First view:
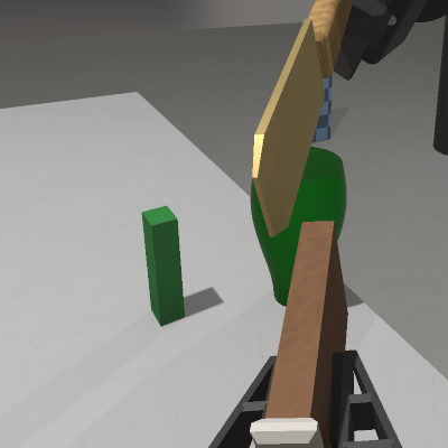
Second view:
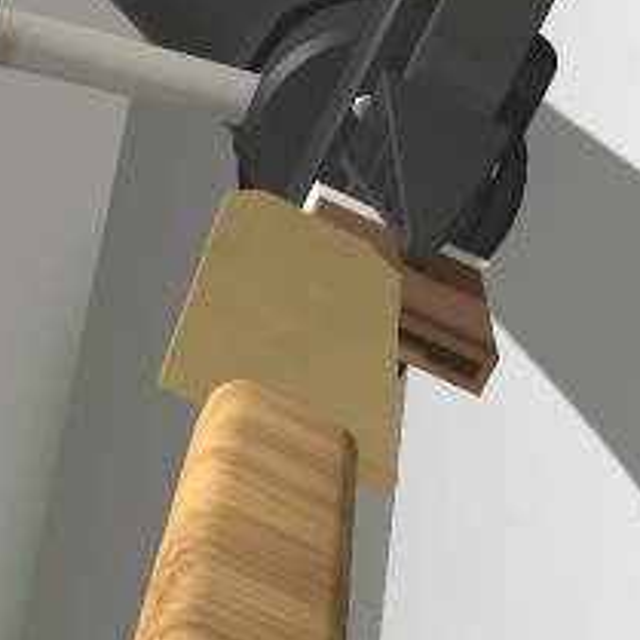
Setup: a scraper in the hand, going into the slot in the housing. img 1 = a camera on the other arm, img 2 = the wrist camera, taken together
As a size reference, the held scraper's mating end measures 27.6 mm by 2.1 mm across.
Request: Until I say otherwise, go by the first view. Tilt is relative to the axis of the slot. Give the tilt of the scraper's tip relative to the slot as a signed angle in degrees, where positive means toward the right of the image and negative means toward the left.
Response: -3°
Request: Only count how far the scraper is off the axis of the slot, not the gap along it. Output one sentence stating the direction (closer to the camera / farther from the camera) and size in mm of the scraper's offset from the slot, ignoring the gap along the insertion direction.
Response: The scraper is 15.4 mm closer to the camera.
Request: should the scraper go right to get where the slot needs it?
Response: yes
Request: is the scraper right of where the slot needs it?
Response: no
